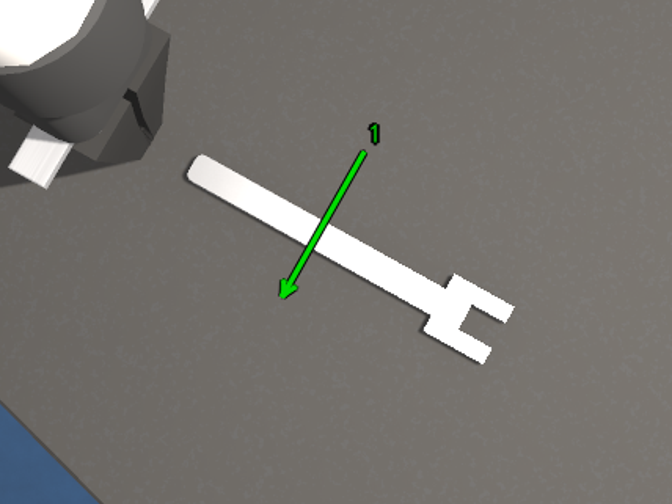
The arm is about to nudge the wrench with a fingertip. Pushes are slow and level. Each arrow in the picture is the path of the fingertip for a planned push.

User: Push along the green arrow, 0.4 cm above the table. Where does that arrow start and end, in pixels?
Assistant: From (363, 153) to (283, 295)

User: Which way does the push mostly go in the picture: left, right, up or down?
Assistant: down

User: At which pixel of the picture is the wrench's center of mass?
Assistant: (358, 258)

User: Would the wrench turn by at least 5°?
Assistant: Yes
